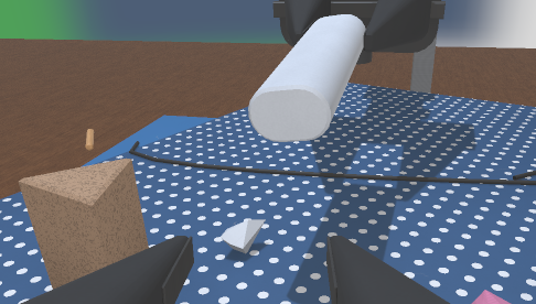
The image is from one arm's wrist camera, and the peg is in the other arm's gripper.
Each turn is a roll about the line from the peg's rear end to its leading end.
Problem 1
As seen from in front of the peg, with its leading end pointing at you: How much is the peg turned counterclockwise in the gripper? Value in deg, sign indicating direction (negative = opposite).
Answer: +8
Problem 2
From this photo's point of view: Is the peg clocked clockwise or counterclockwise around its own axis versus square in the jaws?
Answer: Counterclockwise
